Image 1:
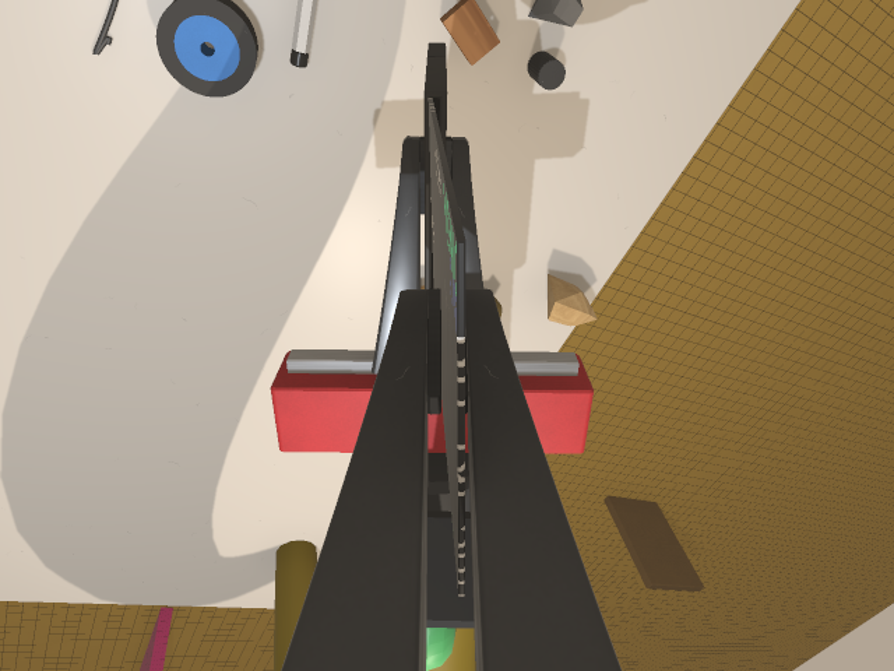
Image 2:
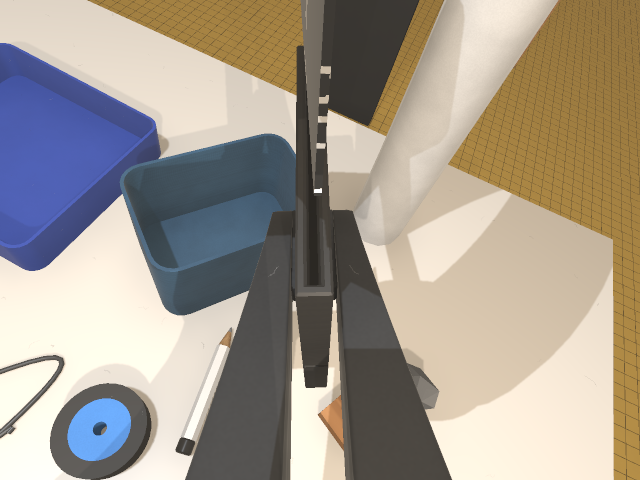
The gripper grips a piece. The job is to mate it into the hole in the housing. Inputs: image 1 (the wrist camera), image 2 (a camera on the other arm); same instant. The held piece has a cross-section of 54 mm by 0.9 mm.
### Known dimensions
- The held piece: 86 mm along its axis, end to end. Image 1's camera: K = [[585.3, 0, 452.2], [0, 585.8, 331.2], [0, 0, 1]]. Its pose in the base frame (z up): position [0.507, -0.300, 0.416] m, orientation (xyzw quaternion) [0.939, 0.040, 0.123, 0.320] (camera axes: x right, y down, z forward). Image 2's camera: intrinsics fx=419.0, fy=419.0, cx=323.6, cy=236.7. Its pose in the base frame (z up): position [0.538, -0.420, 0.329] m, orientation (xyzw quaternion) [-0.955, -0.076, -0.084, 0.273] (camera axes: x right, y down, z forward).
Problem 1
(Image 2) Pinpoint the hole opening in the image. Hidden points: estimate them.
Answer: [311, 143]
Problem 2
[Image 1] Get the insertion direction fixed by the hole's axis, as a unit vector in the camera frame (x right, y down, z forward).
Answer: [-0.02, -0.60, 0.80]
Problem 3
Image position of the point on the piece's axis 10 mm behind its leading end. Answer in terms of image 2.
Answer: [310, 7]
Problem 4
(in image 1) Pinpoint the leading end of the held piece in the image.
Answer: [433, 215]
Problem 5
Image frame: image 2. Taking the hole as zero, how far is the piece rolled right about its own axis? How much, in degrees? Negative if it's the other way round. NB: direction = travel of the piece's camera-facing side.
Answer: 1.7
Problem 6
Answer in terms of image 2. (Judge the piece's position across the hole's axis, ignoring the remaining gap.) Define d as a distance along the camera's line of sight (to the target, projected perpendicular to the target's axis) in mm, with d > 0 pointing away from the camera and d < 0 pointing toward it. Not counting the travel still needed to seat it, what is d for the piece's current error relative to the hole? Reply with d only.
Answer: 3.2
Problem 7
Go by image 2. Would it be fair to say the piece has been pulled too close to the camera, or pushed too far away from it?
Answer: pushed
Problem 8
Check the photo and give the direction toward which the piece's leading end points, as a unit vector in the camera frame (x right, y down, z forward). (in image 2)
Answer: [-0.06, 0.63, 0.78]
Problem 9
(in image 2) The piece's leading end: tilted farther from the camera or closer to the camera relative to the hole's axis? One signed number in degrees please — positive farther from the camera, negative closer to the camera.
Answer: -6.6
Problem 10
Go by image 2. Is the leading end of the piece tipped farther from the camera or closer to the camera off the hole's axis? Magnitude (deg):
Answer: 6.6 degrees closer
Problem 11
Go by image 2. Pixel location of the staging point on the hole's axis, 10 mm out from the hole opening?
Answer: [310, 96]
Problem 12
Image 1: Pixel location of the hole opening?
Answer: [434, 206]
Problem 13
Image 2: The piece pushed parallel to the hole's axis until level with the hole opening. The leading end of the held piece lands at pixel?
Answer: [309, 130]
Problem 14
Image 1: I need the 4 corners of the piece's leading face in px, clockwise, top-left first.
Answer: [428, 104], [432, 104], [437, 307], [434, 307]
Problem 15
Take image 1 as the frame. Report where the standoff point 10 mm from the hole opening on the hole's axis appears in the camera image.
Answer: [434, 223]
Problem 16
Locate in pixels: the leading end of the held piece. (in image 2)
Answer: [308, 74]
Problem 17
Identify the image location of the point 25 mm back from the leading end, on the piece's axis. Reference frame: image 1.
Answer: [438, 254]
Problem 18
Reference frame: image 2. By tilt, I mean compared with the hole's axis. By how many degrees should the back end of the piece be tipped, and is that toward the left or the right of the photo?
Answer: 2.8°, toward the left.
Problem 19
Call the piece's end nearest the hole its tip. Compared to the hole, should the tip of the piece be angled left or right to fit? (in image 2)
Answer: Right.
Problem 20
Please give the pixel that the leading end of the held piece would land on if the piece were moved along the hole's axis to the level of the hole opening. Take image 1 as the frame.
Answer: [433, 195]
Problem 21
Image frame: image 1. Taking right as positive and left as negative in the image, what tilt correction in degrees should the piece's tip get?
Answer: 2.7°
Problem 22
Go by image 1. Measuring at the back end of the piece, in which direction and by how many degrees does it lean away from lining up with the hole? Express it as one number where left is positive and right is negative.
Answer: -2.7°
